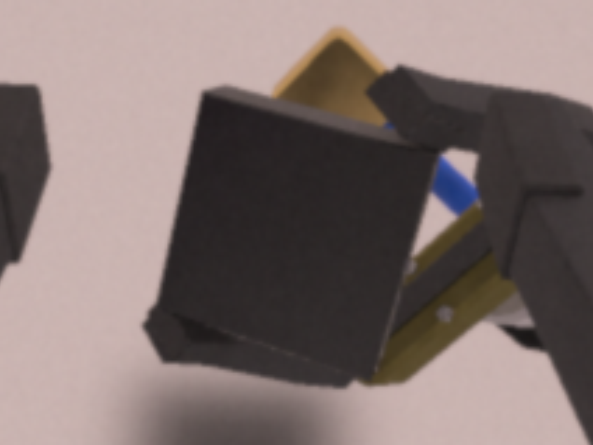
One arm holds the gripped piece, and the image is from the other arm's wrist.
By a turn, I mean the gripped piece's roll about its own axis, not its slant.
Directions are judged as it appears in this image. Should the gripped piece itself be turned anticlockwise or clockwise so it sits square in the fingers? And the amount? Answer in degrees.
30° clockwise
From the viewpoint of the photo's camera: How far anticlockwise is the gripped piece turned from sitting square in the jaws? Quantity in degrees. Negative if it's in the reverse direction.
30
